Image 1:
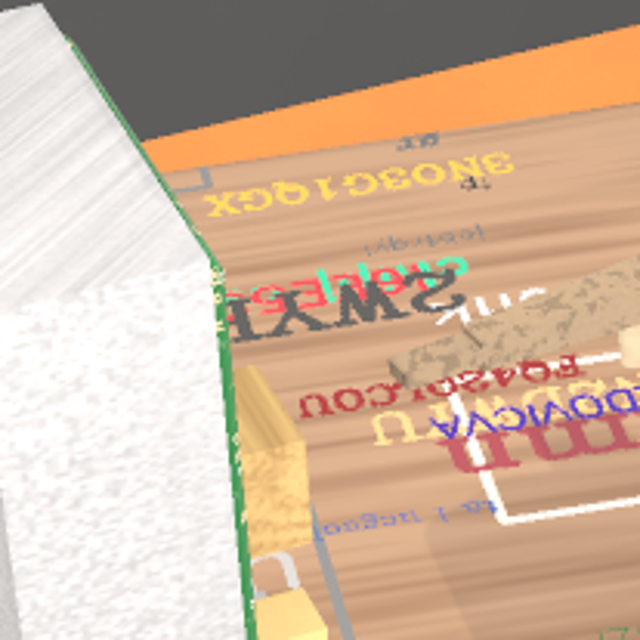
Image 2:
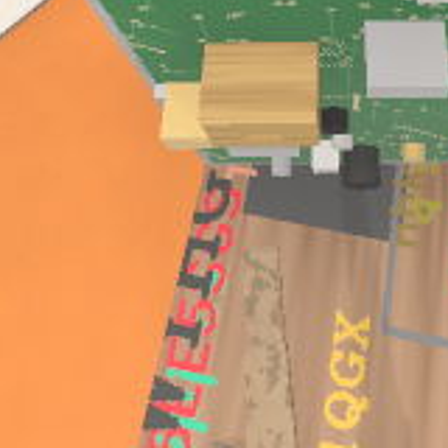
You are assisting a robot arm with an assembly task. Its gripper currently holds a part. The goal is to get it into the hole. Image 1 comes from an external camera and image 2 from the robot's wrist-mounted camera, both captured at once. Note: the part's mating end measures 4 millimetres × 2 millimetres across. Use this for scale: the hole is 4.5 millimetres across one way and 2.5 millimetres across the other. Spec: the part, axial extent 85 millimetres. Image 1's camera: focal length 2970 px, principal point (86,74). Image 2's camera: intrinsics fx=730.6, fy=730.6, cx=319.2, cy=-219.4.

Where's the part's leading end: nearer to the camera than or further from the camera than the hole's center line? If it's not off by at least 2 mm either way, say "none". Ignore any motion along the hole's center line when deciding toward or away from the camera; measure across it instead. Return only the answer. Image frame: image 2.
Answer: Nearer

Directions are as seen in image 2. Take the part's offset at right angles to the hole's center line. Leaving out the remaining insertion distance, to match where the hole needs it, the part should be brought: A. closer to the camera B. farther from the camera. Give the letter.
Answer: B

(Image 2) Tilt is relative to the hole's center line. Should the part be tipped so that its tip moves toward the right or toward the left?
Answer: Its tip should move toward the right.

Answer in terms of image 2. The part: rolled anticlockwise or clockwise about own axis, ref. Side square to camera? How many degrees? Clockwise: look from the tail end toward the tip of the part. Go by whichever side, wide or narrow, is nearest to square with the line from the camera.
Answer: Hard to tell from this view: probably between 17° clockwise and 21° anticlockwise. I'd look again from closer, or from another side.

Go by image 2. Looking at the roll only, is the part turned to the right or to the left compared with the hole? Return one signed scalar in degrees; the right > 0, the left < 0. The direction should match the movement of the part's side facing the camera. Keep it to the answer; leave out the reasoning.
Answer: 1
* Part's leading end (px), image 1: (397,374)
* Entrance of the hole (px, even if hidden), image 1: (285,451)
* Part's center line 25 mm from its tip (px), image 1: (605,302)
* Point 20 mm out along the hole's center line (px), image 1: (466,404)
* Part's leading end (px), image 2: (260,248)
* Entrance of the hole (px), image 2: (262,135)
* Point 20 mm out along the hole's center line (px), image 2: (253,327)
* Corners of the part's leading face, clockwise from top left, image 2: (242,250), (277,244), (278,247), (244,252)
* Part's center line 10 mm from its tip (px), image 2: (267,360)
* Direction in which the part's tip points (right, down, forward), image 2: [-0.12, -0.77, 0.63]
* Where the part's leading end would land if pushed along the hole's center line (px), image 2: (265,125)
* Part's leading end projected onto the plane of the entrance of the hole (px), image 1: (279,405)

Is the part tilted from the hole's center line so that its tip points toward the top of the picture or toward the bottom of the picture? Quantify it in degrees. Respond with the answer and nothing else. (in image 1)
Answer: Down, 4°

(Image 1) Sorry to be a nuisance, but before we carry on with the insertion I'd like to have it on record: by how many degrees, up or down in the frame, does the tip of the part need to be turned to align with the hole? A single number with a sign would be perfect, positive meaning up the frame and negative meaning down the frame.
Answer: +4°
